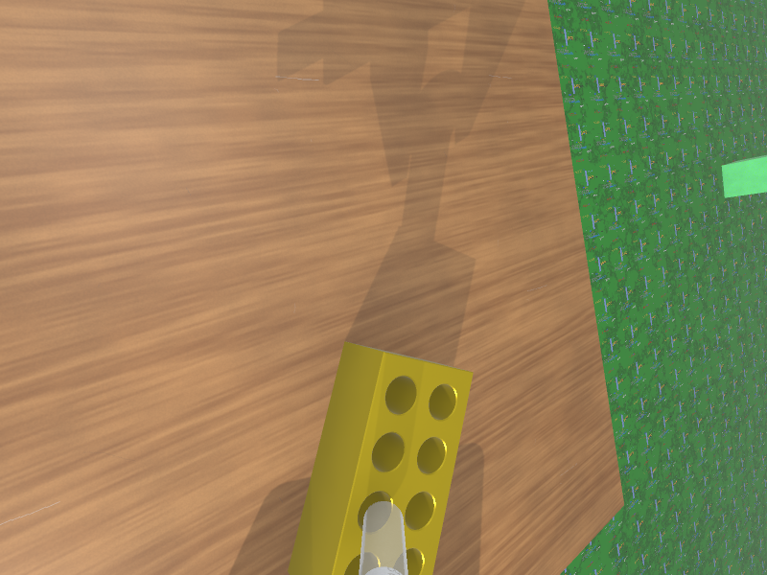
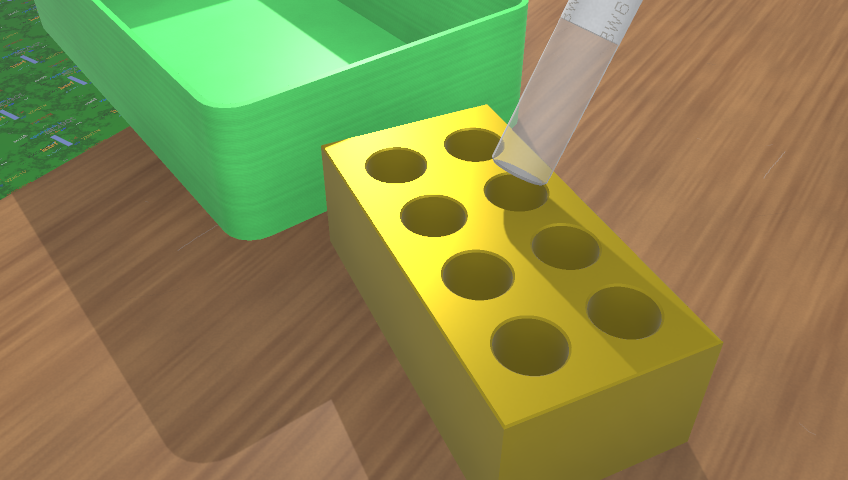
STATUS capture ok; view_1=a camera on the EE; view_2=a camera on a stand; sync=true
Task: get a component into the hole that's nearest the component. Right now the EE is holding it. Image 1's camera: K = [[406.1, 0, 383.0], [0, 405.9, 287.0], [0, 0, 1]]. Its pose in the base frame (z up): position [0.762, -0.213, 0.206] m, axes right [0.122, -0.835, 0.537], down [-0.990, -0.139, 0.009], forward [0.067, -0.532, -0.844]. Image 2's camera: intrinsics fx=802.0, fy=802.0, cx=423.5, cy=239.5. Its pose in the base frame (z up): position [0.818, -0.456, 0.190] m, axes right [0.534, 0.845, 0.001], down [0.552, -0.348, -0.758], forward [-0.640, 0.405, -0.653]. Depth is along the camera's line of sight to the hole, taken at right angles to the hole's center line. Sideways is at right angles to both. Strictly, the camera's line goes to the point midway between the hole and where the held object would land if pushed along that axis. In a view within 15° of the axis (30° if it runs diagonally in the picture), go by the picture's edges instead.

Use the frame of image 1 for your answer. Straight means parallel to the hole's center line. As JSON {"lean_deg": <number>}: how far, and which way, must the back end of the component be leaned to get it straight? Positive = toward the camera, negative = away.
{"lean_deg": -24}
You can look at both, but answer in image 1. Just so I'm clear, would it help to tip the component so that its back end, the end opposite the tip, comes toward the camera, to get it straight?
No
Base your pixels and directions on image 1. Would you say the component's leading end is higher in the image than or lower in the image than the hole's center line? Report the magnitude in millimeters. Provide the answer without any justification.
Lower, 0.2 mm
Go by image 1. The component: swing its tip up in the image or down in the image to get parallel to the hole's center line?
Down
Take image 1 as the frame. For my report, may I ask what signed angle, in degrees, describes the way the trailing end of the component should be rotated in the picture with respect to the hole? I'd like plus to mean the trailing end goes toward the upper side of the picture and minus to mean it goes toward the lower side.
+23°
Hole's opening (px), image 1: [375, 512]
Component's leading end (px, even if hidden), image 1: [383, 519]
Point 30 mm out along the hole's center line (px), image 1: [413, 546]
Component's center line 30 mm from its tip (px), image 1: [383, 563]
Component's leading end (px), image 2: [518, 172]
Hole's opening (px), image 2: [516, 191]
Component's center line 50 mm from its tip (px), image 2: [598, 14]
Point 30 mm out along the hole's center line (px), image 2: [524, 105]
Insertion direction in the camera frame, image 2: [0.00, 0.76, 0.65]
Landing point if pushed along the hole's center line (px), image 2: [516, 190]
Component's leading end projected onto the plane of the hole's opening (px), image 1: [375, 512]
